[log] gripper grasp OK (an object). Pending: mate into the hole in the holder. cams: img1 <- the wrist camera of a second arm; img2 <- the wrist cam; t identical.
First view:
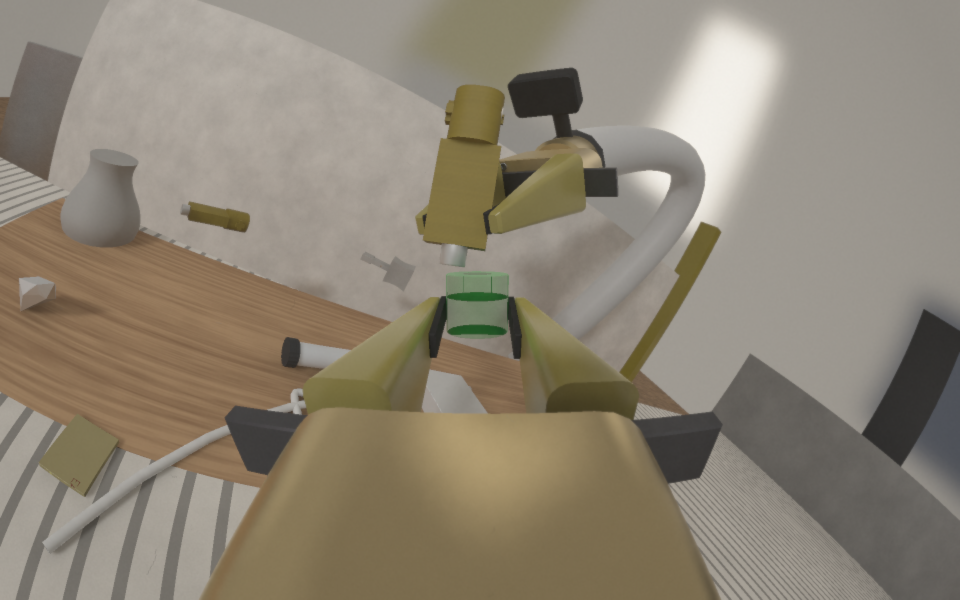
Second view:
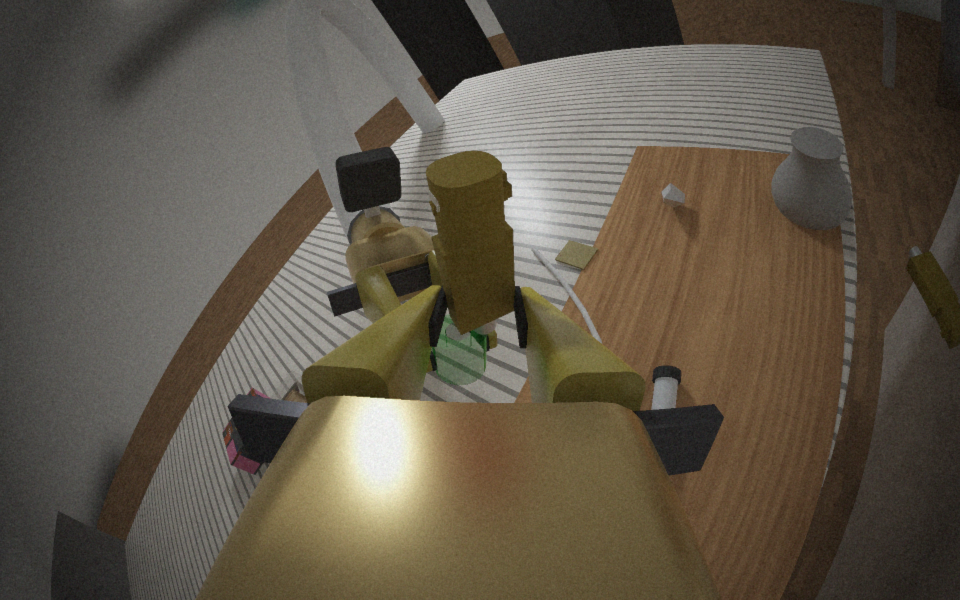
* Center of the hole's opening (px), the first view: (477, 273)
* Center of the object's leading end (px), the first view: (451, 265)
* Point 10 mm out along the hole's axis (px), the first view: (477, 249)
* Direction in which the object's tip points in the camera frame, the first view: [-0.15, 0.99, 0.05]
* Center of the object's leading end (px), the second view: (484, 324)
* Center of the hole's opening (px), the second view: (458, 331)
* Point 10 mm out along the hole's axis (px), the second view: (457, 314)
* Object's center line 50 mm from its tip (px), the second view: (472, 239)
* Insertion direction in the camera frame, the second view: [0.00, 0.76, 0.65]
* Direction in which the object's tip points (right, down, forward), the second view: [0.08, 0.64, 0.76]
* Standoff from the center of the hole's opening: 3.0 mm
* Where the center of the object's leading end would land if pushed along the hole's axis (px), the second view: (484, 329)
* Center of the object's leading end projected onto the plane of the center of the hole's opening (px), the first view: (451, 272)
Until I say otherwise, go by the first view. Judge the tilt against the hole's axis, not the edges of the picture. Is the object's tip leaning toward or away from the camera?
It's leaning toward the camera.
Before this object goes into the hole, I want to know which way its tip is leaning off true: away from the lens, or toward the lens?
Toward the lens
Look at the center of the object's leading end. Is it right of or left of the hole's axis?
Left
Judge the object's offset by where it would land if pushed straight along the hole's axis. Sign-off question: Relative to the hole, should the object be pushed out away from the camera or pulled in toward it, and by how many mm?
In toward the camera, 5.0 mm
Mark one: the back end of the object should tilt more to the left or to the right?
left
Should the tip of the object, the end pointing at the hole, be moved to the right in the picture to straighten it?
Yes
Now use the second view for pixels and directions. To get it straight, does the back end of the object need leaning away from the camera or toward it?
Away from the camera
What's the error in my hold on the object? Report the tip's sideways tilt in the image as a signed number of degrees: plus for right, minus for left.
5°
